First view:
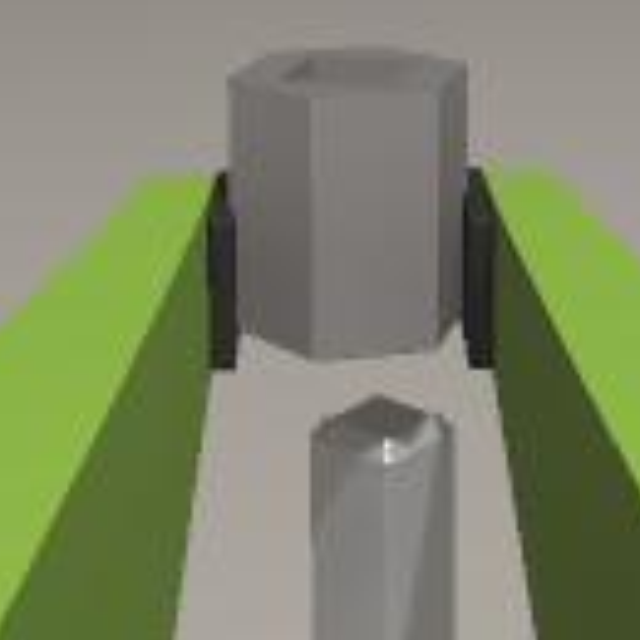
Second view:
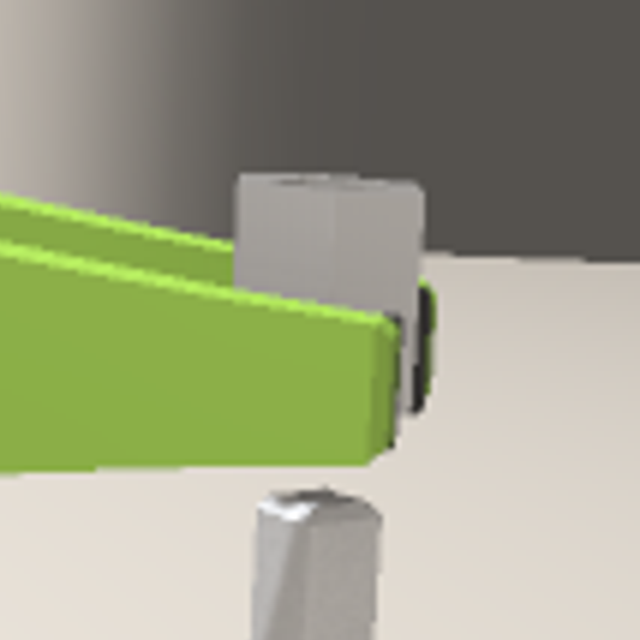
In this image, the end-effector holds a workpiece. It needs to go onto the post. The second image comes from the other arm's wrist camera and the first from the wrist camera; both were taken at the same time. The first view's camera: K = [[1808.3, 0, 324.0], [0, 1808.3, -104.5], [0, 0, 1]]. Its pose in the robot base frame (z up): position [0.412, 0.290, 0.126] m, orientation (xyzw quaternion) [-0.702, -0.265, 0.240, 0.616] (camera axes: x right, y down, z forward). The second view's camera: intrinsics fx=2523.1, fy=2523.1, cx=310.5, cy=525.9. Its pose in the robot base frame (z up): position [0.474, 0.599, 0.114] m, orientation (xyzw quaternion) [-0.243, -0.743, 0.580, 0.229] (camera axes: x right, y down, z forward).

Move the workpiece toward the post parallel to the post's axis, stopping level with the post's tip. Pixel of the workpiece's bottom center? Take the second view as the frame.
(312, 491)
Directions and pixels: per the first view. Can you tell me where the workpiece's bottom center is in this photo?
(351, 319)
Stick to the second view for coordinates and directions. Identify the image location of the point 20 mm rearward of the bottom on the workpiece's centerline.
(328, 205)
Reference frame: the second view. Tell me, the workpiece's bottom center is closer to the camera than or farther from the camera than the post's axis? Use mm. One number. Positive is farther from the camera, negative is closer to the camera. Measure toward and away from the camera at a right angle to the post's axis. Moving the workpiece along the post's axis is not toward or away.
+2.8
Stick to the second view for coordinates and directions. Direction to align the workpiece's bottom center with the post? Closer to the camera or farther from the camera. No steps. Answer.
closer
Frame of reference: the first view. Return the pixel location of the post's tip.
(382, 416)
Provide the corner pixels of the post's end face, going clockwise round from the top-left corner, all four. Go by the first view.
(319, 418), (377, 391), (444, 414), (387, 442)
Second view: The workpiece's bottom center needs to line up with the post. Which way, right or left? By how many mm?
right, 0.9 mm
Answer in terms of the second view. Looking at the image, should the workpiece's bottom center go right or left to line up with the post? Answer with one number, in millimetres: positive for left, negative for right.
-0.9
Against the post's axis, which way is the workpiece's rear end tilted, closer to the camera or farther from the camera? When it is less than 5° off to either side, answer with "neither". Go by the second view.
neither
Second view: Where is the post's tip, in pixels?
(320, 497)
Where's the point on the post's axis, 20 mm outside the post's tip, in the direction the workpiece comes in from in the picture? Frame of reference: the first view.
(380, 196)
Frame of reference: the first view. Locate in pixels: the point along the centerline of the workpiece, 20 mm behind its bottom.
(349, 94)
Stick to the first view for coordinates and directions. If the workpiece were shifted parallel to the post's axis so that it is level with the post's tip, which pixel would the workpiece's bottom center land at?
(352, 422)
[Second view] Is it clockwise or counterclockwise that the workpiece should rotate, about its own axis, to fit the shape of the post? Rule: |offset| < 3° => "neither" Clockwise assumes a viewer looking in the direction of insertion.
clockwise
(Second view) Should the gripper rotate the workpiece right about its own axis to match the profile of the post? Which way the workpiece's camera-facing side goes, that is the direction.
no
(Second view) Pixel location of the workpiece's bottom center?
(317, 401)
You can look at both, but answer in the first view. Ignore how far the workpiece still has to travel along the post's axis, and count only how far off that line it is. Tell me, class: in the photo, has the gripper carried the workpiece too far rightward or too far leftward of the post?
It has carried it too far leftward.
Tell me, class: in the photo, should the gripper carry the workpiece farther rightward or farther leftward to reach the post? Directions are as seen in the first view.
It should carry it farther rightward.
